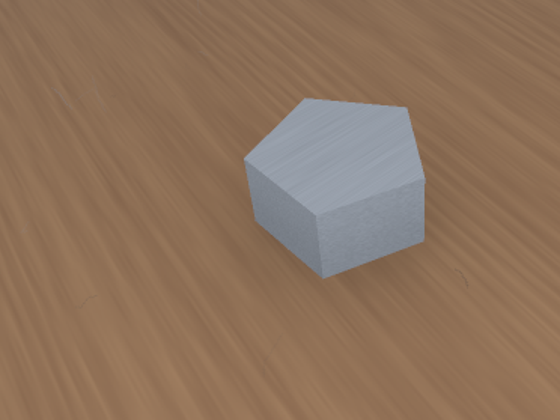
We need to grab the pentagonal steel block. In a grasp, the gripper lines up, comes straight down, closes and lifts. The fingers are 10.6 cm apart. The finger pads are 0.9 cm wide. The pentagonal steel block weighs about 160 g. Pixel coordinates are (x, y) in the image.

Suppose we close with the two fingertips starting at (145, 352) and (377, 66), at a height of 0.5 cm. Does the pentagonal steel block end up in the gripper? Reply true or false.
true
